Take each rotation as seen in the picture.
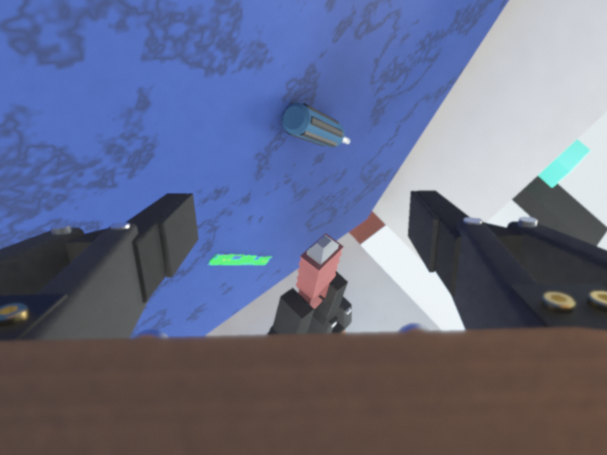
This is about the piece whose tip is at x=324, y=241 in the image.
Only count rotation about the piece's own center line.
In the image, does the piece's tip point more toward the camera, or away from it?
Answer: toward

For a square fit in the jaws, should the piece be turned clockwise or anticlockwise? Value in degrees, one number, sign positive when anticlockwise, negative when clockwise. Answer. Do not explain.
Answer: -6
